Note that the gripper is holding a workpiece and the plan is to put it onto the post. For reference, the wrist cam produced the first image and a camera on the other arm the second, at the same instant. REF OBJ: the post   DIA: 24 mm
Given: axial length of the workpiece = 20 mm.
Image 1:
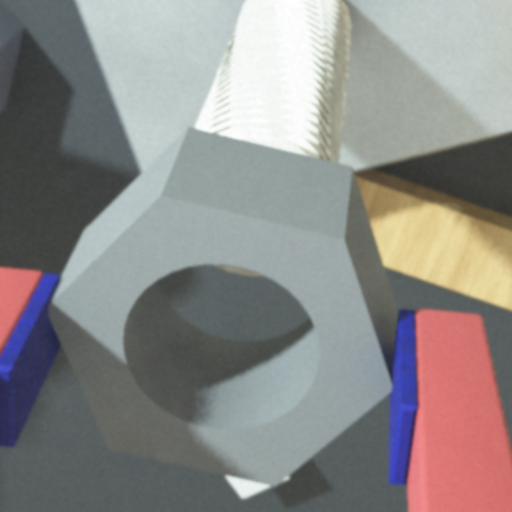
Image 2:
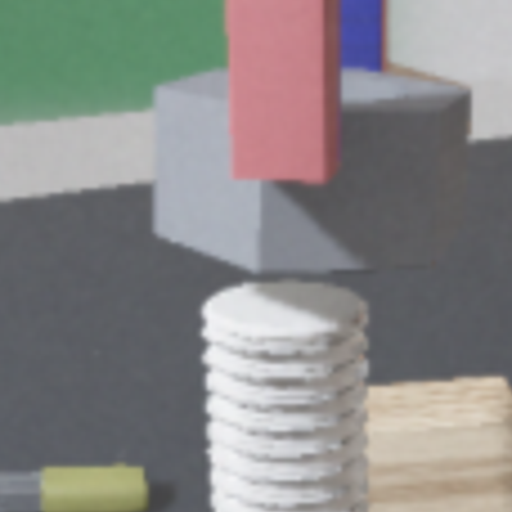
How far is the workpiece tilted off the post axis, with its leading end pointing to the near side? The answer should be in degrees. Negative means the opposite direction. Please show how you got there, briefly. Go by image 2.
If it were straight, the workpiece would be seen about 76° from end-on
It's seen about 75° from end-on
Its rear end leans 76 - 75 = 1° to the near side, so its leading end points to the far side
=> -1
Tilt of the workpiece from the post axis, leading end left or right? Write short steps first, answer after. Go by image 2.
Leading end at (313, 232)
10 mm back along its center line: (316, 162)
If it were straight, that would be at (313, 161)
The difference has a component of 3.1 px right
At about 7.25 px/mm, that's 3.1 / 7.25 = 0.4 mm
Its rear end leans asin(0.4 / 10) = 2° that way, so its leading end points left
=> Left
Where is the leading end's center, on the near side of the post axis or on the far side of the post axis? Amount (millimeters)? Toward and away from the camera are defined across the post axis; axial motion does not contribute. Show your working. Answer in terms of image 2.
Image 2: leading end at (313, 232), post at (285, 302)
Image 1: leading end at (241, 266), post at (252, 207)
Let g be the gap along the axis, d the offset away from image 2's camera, and s the offset to the right in image 2
s ≈ 4.2 mm
In image 2 it looks 9.8 mm out along the axis: 0.96 g + 0.3 d = 9.8
In image 1 it looks 0.6 mm across the axis (right is positive): 0.95 d + 0.32 s = 0.6
Solving: g = 10.5 mm, d = -0.8 mm
=> Near side, 0.8 mm
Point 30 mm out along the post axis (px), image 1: (227, 310)
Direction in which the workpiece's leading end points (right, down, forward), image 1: [0.04, -0.43, 0.90]
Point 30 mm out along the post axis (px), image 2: (282, 92)
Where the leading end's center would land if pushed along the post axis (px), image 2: (314, 304)
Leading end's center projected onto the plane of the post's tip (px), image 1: (249, 233)
